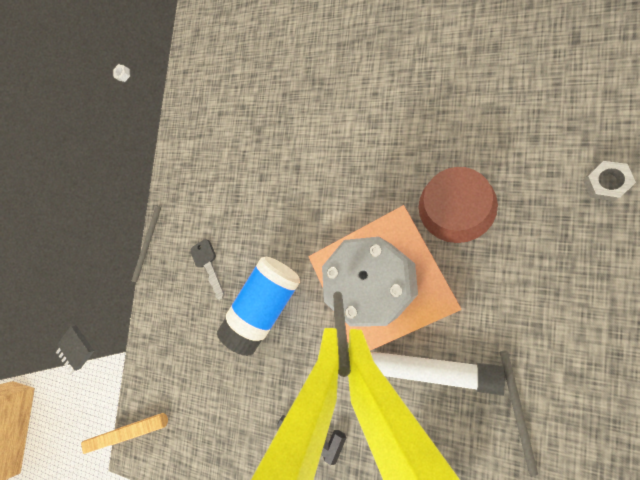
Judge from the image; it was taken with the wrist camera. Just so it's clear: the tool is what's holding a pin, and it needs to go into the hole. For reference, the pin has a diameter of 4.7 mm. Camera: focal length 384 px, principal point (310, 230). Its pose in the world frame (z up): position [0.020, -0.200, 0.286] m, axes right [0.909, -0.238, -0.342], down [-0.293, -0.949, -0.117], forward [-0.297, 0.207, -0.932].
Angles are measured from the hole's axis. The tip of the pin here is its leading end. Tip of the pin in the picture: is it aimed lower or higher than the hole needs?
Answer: higher
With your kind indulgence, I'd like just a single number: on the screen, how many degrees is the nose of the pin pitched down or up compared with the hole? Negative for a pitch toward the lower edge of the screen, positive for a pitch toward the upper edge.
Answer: +20°
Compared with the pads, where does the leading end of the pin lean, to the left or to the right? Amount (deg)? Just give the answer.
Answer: 0°
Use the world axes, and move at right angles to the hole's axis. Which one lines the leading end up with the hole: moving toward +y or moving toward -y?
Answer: +y
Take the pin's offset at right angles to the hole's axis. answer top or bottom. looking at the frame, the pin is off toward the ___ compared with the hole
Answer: bottom
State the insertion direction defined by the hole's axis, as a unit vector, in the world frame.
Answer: [0.00, 0.00, -1.00]
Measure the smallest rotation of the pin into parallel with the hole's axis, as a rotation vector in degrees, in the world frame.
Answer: [-24, -11, 0]
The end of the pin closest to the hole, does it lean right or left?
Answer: It leans left.
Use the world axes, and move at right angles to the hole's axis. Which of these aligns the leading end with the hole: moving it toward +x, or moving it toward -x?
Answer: +x
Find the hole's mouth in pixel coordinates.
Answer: (362, 275)
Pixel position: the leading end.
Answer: (337, 295)
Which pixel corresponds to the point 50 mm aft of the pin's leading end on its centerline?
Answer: (341, 345)
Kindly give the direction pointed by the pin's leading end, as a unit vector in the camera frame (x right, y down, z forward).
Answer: [0.04, -0.23, 0.97]
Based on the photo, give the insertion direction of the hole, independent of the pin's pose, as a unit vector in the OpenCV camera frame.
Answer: [0.34, 0.12, 0.93]
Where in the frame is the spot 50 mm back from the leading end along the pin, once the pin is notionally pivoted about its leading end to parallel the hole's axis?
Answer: (302, 300)
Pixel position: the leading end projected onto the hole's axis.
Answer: (359, 274)
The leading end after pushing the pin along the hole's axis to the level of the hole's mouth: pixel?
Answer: (342, 294)
